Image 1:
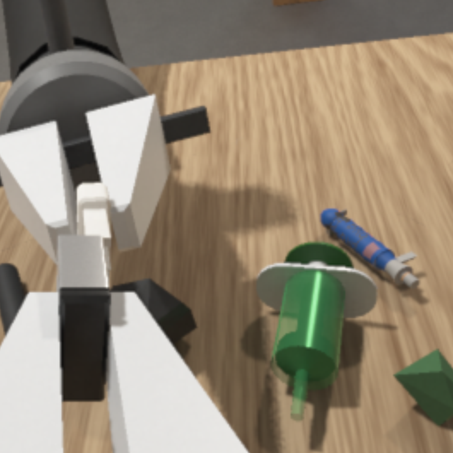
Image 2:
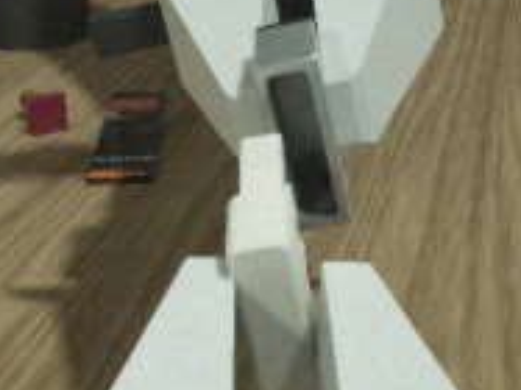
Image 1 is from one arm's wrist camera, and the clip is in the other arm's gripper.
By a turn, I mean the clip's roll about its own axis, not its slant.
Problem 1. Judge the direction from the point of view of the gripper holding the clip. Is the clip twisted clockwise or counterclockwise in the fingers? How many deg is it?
counterclockwise, 13 deg
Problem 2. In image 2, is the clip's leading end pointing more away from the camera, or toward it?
away
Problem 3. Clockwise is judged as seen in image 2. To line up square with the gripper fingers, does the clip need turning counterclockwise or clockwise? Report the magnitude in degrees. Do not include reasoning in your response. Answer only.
clockwise, 13 deg
